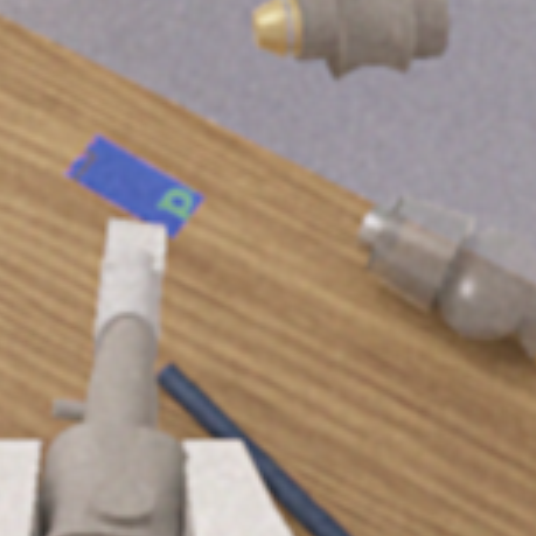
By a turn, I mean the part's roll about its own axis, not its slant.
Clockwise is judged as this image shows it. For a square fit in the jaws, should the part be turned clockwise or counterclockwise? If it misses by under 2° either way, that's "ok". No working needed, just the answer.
Counterclockwise
